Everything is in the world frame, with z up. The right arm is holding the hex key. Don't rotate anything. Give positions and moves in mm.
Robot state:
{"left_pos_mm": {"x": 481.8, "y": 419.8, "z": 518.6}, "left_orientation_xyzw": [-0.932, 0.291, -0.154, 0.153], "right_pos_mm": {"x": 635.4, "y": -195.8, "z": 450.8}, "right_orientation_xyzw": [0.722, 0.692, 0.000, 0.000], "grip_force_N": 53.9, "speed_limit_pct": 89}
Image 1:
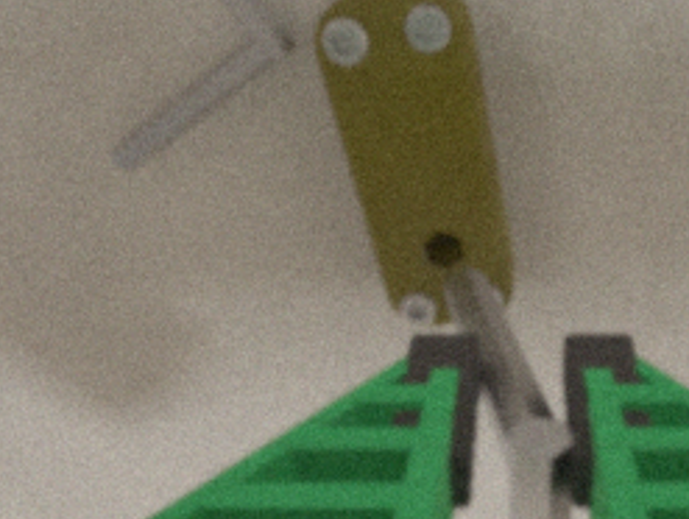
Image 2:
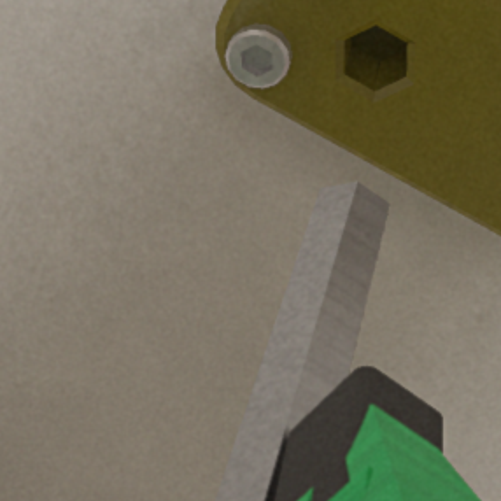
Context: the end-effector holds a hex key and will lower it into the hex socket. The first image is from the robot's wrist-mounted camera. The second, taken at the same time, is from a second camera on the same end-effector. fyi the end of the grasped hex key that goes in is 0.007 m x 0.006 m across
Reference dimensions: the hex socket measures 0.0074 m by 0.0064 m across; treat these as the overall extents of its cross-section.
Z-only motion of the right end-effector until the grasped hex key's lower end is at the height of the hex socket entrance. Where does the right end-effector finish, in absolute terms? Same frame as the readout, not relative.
{"x": 635.4, "y": -195.8, "z": 433.5}
